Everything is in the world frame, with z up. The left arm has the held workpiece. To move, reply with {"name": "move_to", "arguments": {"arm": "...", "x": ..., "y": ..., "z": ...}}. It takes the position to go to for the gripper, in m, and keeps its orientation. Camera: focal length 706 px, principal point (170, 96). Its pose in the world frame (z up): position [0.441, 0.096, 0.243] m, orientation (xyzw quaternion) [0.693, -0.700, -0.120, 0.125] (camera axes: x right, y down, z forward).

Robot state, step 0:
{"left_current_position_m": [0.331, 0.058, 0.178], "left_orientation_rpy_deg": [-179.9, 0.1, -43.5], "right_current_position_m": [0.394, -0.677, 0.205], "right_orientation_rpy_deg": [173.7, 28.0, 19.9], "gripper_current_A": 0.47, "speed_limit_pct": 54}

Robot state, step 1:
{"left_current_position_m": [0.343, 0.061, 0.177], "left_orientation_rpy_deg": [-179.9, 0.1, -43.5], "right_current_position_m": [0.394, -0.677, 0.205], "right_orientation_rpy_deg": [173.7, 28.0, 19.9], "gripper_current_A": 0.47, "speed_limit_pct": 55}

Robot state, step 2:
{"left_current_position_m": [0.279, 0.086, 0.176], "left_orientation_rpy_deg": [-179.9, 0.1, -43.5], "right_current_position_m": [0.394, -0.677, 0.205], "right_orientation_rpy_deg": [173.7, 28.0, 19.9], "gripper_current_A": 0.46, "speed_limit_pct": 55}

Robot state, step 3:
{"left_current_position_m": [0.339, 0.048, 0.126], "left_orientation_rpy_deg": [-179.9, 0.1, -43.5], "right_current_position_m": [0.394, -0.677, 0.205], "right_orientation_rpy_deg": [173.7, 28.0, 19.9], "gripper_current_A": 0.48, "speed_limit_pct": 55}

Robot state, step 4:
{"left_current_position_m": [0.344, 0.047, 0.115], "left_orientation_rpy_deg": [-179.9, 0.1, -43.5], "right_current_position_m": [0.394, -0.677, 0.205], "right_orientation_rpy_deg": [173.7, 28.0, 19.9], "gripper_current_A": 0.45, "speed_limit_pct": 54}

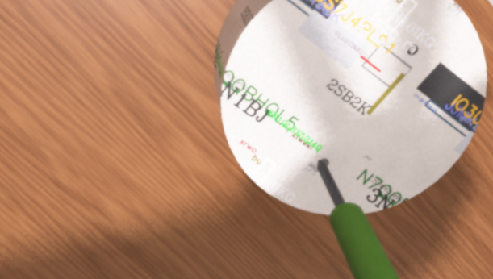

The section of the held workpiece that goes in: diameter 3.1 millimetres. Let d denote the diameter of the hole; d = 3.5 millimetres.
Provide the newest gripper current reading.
0.45 A

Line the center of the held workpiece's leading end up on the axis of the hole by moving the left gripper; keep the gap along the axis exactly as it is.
{"name": "move_to", "arguments": {"arm": "left", "x": 0.342, "y": 0.045, "z": 0.115}}

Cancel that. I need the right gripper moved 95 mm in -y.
{"name": "move_to", "arguments": {"arm": "right", "x": 0.394, "y": -0.772, "z": 0.205}}

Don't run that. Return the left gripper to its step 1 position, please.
{"name": "move_to", "arguments": {"arm": "left", "x": 0.343, "y": 0.061, "z": 0.177}}
